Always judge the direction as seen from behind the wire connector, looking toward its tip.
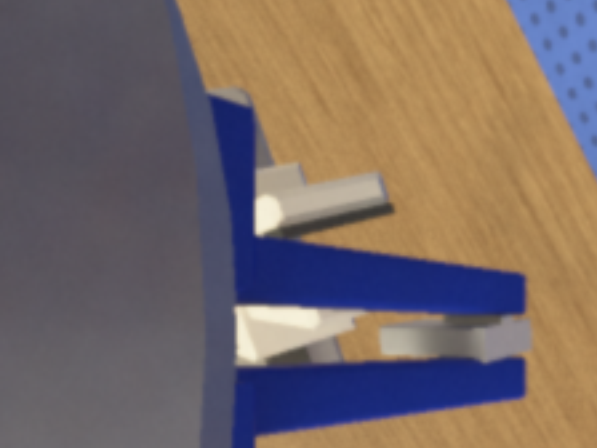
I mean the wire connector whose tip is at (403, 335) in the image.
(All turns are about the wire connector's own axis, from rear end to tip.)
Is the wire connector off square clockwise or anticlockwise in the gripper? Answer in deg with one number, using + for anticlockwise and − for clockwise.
7
